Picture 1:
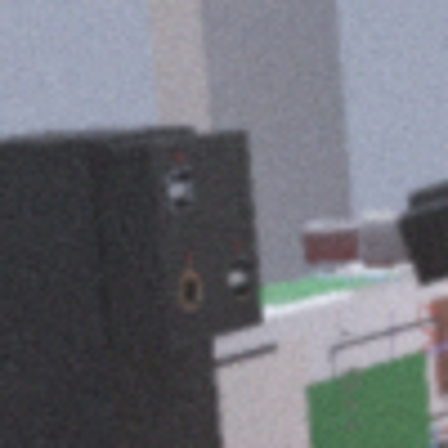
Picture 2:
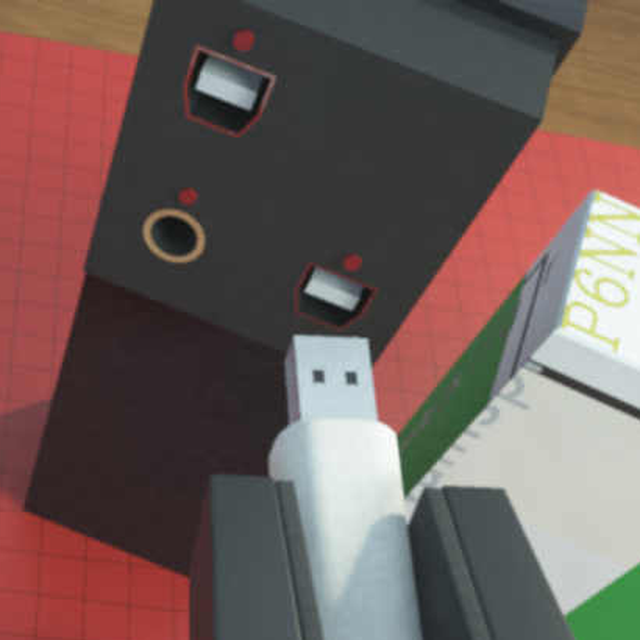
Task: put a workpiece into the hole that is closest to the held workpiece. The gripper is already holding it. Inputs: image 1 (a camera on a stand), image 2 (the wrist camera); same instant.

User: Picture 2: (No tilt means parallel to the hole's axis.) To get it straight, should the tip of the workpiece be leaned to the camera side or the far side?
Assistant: Lean it 4° to the far side.
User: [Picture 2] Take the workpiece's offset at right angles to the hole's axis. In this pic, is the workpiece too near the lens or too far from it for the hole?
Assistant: Too near
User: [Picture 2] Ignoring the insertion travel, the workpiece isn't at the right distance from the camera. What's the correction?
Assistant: Move it farther from the camera.
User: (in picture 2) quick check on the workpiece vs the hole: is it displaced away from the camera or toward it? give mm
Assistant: toward the camera, 7 mm
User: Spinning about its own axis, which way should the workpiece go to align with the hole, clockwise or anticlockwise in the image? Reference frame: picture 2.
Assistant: It should go clockwise.
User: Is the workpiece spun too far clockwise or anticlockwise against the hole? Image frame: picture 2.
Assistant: anticlockwise
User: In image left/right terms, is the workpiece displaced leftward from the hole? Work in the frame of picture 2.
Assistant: No
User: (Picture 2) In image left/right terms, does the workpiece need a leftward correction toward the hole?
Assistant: Yes
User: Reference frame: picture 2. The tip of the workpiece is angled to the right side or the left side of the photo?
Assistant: It is angled to the left side.
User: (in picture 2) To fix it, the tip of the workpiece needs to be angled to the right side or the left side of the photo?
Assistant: It needs to be angled to the right side.
